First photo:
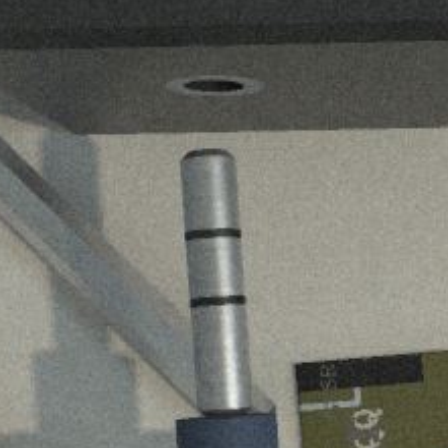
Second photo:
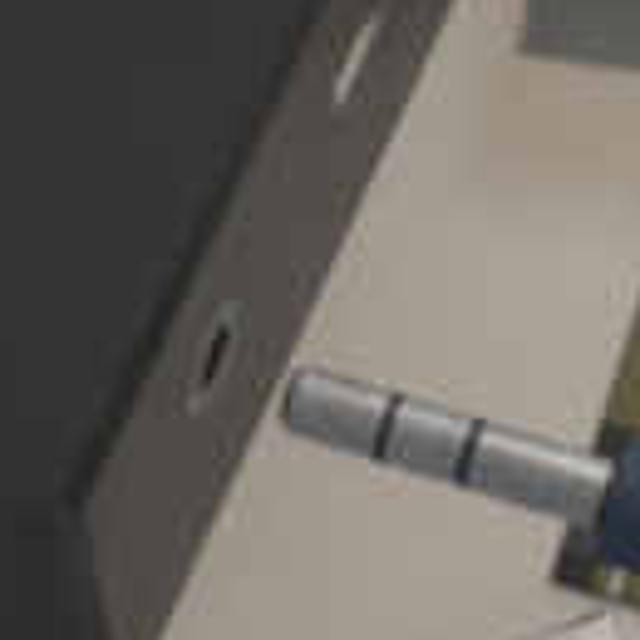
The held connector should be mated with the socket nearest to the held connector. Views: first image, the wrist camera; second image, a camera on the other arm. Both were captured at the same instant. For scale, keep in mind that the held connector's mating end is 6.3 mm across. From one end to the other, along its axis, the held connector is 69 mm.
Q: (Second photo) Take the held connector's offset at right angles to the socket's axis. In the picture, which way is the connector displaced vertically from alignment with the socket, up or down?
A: Down

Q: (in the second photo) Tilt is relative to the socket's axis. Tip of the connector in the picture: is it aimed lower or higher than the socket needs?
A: lower
